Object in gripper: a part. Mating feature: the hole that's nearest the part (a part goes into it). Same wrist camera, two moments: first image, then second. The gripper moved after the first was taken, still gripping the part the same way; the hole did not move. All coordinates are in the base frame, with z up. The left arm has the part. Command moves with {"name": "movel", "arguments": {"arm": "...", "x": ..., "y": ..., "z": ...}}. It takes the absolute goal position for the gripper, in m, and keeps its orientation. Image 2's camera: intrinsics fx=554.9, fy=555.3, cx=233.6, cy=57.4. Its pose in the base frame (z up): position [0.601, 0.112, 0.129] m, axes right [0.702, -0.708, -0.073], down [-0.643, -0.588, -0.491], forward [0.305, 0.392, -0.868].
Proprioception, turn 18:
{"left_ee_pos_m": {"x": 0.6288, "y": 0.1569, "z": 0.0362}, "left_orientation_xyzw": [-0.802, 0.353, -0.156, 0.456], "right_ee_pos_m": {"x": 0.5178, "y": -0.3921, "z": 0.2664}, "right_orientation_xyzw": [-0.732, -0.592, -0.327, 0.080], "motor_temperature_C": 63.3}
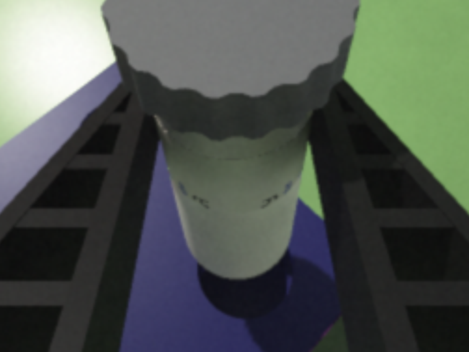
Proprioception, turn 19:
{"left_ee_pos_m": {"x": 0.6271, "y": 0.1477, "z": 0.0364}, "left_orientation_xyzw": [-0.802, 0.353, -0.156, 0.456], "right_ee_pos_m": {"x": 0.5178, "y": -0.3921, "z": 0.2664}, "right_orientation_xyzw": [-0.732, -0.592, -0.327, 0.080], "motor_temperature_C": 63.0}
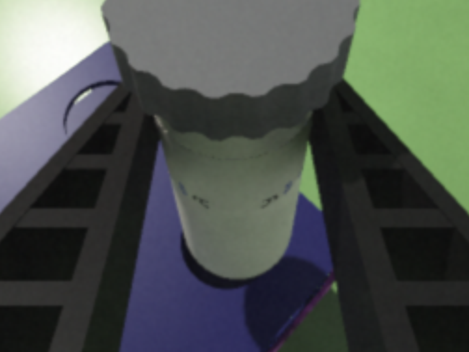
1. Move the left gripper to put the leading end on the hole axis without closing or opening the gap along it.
{"name": "movel", "arguments": {"arm": "left", "x": 0.6273, "y": 0.1522, "z": 0.0364}}
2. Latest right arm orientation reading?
[-0.732, -0.592, -0.327, 0.080]
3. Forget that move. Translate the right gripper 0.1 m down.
{"name": "movel", "arguments": {"arm": "right", "x": 0.5178, "y": -0.3921, "z": 0.1664}}
